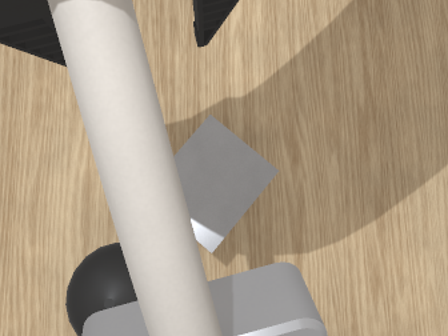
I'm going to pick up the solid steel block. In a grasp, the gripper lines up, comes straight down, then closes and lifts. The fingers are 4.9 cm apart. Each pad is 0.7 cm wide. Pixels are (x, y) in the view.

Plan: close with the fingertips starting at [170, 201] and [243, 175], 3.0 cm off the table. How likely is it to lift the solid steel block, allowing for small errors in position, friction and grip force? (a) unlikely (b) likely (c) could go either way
a
